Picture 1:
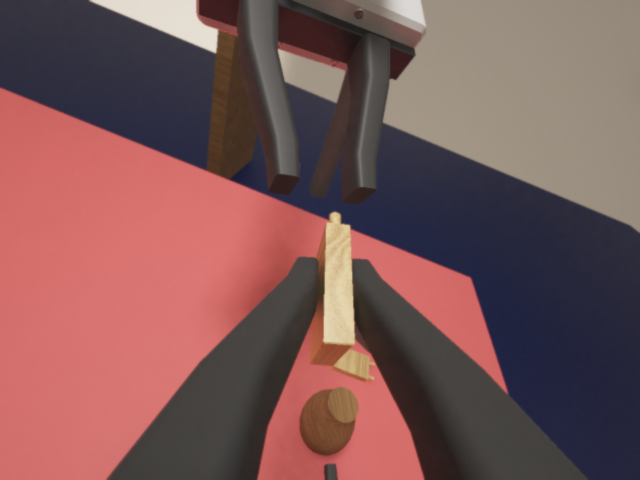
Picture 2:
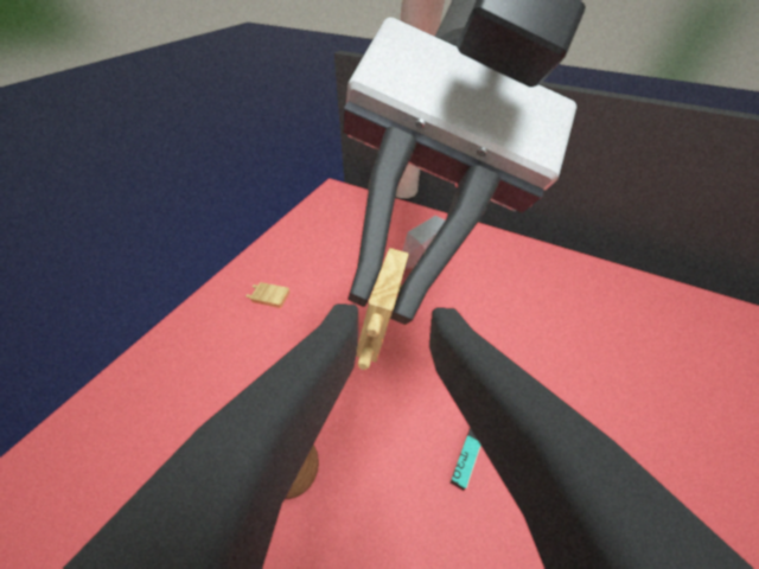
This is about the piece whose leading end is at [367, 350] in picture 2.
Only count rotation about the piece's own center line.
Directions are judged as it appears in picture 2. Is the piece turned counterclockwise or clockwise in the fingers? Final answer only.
counterclockwise
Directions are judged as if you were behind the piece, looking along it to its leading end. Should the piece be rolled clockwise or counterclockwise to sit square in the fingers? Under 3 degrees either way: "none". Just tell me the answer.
counterclockwise
